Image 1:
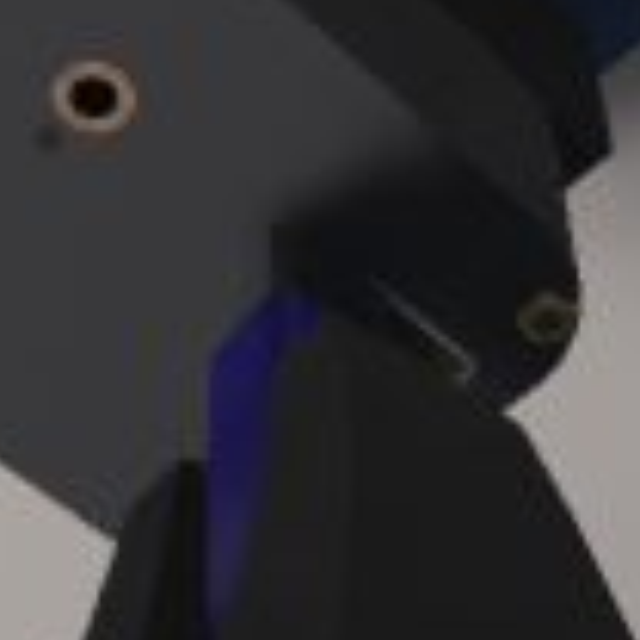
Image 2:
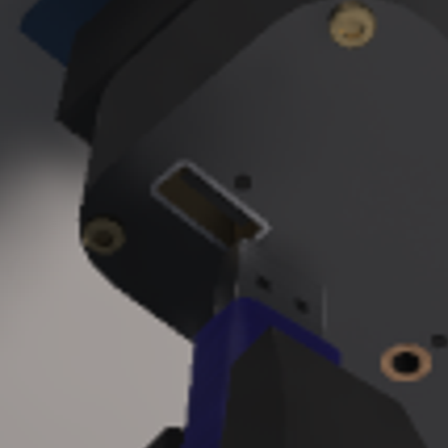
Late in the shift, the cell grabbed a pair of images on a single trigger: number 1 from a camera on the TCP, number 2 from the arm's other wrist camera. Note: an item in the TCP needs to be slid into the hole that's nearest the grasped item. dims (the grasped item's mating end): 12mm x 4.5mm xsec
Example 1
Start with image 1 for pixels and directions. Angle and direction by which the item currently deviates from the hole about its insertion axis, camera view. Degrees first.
7.3° counterclockwise

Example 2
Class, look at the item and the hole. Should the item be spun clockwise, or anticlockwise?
clockwise
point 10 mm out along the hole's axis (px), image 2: (206, 265)
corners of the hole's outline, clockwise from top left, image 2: (154, 189), (184, 163), (264, 227), (234, 251)

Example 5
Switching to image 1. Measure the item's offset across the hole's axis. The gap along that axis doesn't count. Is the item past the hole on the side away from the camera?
No

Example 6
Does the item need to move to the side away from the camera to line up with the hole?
Yes
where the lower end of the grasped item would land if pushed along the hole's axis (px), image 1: (311, 262)

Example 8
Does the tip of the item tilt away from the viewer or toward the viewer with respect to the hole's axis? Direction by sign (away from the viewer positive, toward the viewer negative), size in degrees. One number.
1.7
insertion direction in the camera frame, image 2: [0.00, -0.59, 0.80]
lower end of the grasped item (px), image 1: (311, 273)
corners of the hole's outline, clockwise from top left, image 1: (321, 315), (364, 280), (470, 366), (426, 399)
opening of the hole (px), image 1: (396, 341)

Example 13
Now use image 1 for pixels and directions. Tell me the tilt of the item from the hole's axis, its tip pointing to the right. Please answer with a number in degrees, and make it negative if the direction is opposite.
-1.8

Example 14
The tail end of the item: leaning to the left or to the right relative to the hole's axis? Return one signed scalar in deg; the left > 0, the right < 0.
-1.8
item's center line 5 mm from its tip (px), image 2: (270, 302)
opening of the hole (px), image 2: (210, 208)
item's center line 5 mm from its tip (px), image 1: (313, 311)
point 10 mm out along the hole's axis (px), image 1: (400, 423)

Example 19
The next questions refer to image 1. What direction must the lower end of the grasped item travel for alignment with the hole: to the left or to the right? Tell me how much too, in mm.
right, 7 mm
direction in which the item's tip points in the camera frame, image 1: [-0.03, -0.52, 0.86]
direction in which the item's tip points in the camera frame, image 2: [0.03, -0.62, 0.79]
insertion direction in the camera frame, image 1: [0.00, -0.54, 0.84]
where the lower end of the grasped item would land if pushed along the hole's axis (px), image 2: (271, 264)
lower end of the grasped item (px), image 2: (271, 272)
